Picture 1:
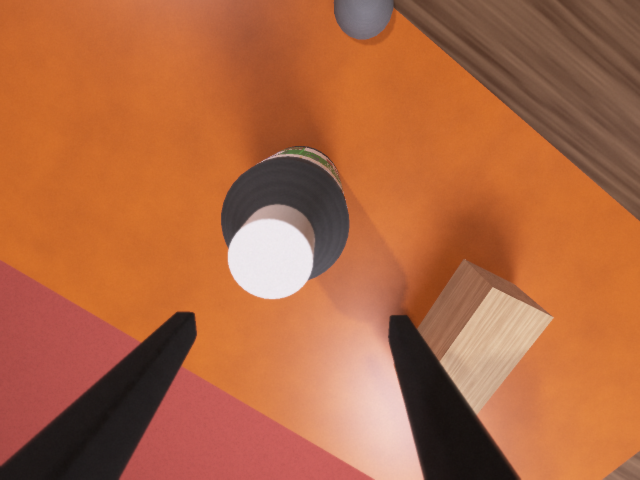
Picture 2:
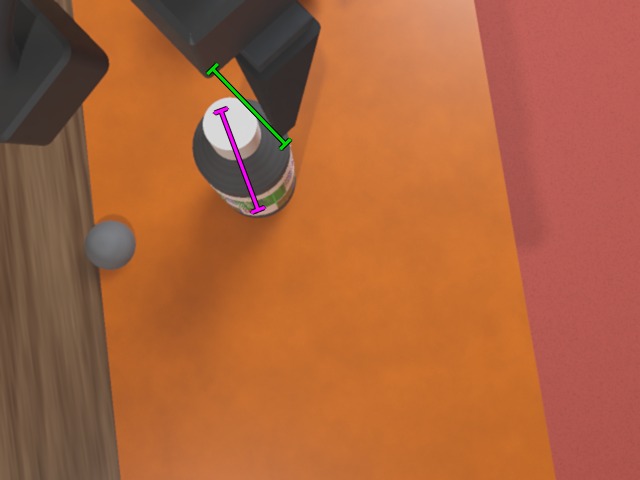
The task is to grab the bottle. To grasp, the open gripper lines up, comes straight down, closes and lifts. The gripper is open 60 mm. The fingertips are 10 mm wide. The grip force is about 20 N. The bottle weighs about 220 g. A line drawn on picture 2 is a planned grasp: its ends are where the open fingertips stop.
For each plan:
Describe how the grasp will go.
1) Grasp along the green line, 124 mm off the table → A finger catches its edge, and pushes it aside.
